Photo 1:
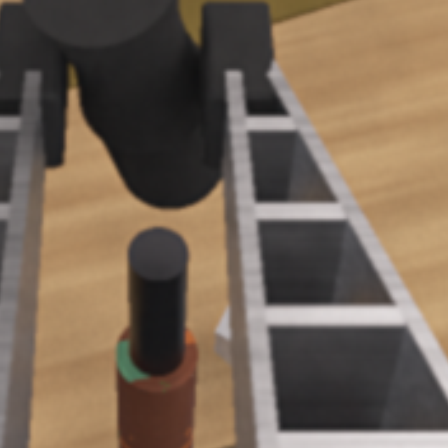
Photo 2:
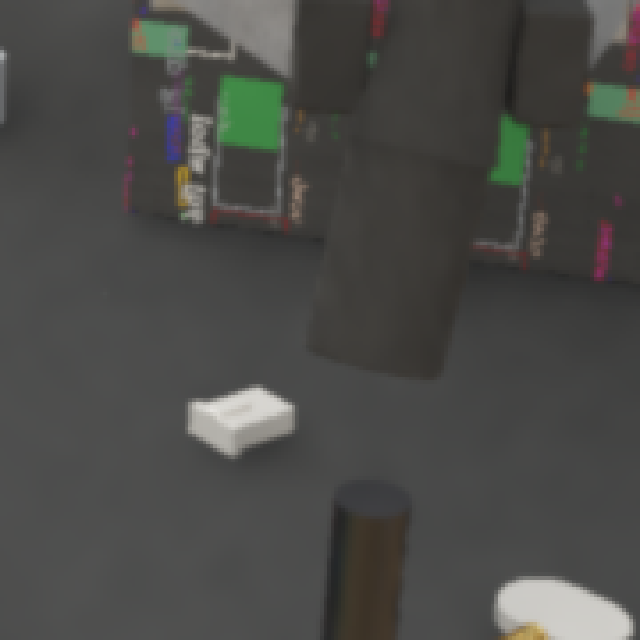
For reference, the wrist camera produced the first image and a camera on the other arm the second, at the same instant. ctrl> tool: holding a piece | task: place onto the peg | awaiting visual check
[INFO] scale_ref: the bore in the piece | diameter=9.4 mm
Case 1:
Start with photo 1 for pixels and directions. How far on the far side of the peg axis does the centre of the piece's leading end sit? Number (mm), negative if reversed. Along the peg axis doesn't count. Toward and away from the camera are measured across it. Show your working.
Photo 1: lower end at [172, 156], peg at [158, 253]
Photo 2: lower end at [372, 361], peg at [373, 497]
Let g be the gap along the axis, d the offset away from photo 1's camera, and s the offset to the right in photo 1
s ≈ 1.7 mm
In photo 1 it looks 12.8 mm out along the axis: 0.55 g + 0.83 d - 0.01 s = 12.8
In photo 2 it looks 14.6 mm out along the axis: 0.88 g - 0.47 d - 0.03 s = 14.6
Solving: g = 18.4 mm, d = 3.3 mm
Answer: 3.3

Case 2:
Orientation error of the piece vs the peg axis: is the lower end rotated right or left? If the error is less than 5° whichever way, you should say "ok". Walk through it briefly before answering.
Lower end at [172, 156]
30 mm back along its center line: [135, 63]
If it were straight, that would be at [176, 0]
The difference has a component of 39.1 px left
At about 8.4 px/mm, that's 39.1 / 8.4 = 4.7 mm
Its top leans asin(4.7 / 30) = 9° that way, so its lower end points right
Answer: Right

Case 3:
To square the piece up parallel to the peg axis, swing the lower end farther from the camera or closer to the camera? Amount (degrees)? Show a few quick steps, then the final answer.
Lower end at [172, 156]
30 mm back along its center line: [135, 63]
If it were straight, that would be at [176, 0]
The difference has a component of 53.9 px closer to the camera
At about 6.14 px/mm, that's 53.9 / 6.14 = 8.8 mm
Its top leans asin(8.8 / 30) = 17° that way, so its lower end points farther from the camera
Answer: 17° closer
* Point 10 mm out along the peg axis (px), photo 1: [158, 211]
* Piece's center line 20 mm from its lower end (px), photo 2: [415, 178]
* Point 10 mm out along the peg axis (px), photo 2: [380, 418]
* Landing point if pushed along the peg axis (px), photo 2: [358, 510]
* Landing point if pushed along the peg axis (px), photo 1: [170, 234]

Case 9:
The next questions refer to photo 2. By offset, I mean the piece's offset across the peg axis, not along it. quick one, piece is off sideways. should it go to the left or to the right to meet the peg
to the right

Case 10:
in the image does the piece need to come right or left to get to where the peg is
right

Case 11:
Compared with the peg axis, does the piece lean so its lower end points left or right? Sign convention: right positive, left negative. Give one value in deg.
-8

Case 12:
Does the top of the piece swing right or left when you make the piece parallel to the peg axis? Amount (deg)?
8° left
